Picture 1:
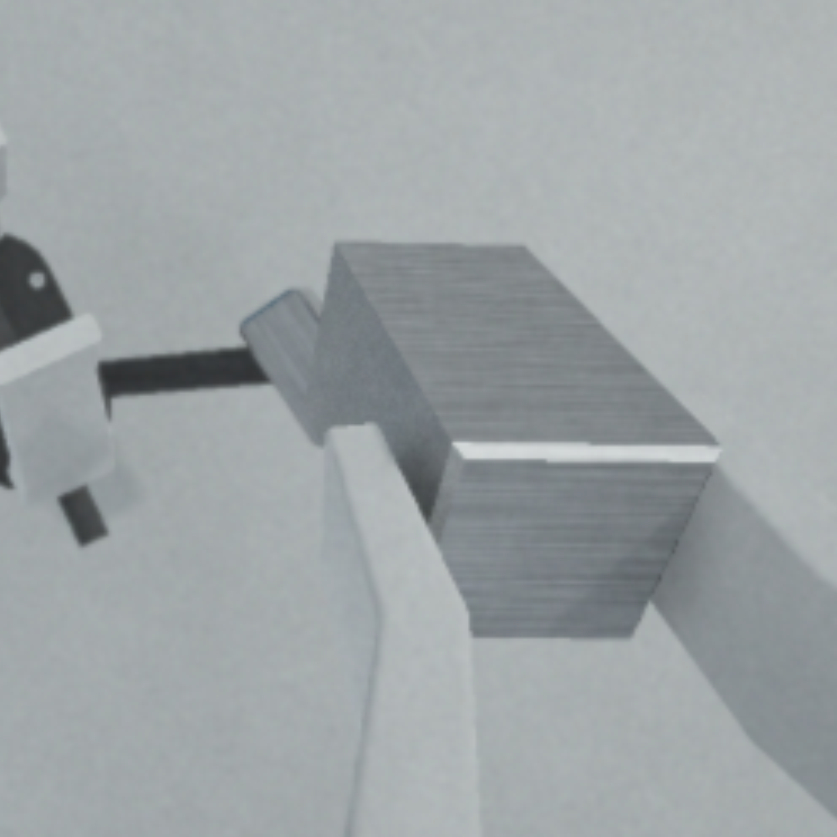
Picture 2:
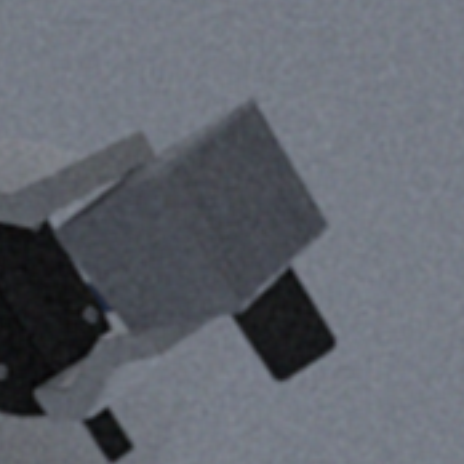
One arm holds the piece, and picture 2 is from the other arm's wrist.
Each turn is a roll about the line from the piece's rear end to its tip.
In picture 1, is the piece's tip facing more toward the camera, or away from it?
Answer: away
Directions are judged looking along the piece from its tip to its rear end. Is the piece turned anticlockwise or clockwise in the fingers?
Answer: anticlockwise
